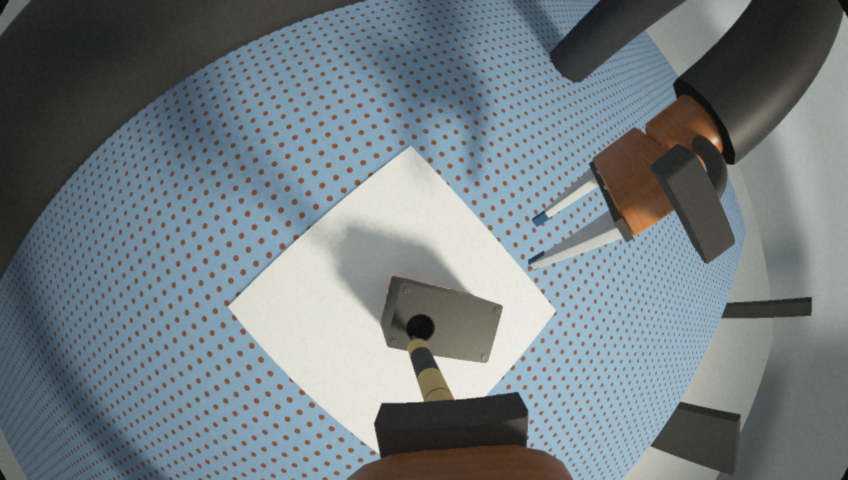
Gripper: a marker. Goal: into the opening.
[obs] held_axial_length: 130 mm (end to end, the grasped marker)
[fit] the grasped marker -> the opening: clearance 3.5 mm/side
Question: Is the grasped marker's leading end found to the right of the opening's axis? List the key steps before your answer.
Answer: Leading end at (413, 336), opening at (420, 328)
Gap along the axis ≈ 1.9 mm
Pushed straight in, it lands at (412, 335)
Its miss has a component of 7.7 px to the left
Scale that way ≈ 1.28 px/mm
Offset = 7.7 / 1.28 = 6.0 mm
So: No
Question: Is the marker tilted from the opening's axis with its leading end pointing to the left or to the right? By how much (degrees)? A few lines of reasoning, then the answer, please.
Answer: Leading end at (413, 336)
50 mm back along its center line: (424, 365)
If it were straight, that would be at (427, 357)
The difference has a component of 2.8 px to the left
At about 1.62 px/mm, that's 2.8 / 1.62 = 1.7 mm
Its tail end leans asin(1.7 / 50) = 2° that way, so its leading end points to the right
So: Right, 2°
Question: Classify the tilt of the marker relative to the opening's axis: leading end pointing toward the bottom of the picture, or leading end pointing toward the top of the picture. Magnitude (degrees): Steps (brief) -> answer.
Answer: Leading end at (413, 336)
50 mm back along its center line: (424, 365)
If it were straight, that would be at (427, 357)
The difference has a component of 7.2 px toward the bottom of the picture
At about 1.51 px/mm, that's 7.2 / 1.51 = 4.8 mm
Its tail end leans asin(4.8 / 50) = 6° that way, so its leading end points toward the top of the picture
So: Up, 6°
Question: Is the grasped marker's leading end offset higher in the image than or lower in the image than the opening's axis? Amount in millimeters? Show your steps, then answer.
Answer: Leading end at (413, 336), opening at (420, 328)
Gap along the axis ≈ 1.9 mm
Pushed straight in, it lands at (412, 335)
Its miss has a component of 7.0 px toward the bottom of the picture
Scale that way ≈ 1.24 px/mm
Offset = 7.0 / 1.24 = 5.6 mm
So: Lower, 5.6 mm
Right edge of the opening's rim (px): (433, 327)
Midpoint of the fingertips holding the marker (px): (452, 432)
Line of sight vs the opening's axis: 18°
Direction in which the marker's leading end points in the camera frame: [-0.17, -0.06, 0.98]
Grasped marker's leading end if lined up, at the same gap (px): (420, 328)
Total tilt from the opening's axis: 6°
